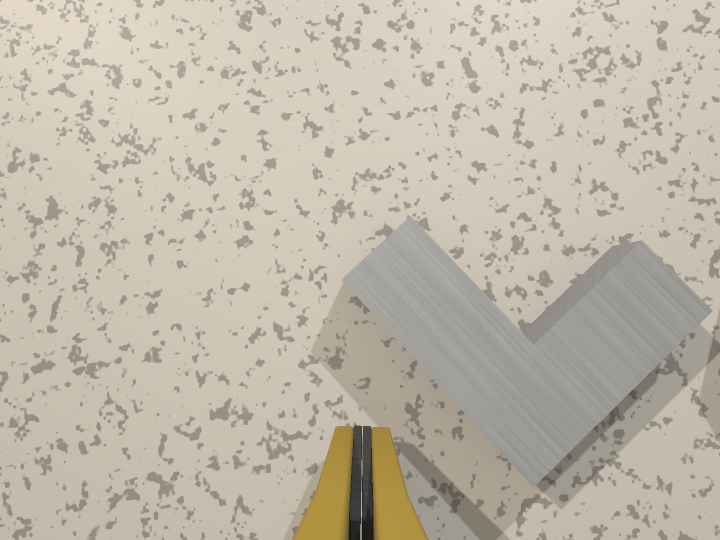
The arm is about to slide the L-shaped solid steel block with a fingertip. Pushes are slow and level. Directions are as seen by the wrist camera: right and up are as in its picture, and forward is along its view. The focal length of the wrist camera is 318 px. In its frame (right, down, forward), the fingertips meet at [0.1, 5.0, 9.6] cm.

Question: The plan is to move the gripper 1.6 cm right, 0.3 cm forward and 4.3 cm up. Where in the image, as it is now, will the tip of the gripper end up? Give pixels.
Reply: [413, 292]

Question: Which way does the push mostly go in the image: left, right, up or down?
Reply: up

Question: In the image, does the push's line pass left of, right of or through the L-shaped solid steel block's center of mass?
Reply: Left of it

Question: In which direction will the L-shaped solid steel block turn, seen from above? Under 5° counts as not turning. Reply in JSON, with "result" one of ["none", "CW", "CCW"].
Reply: {"result": "CW"}

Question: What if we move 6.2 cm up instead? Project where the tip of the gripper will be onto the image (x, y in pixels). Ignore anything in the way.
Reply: [362, 228]
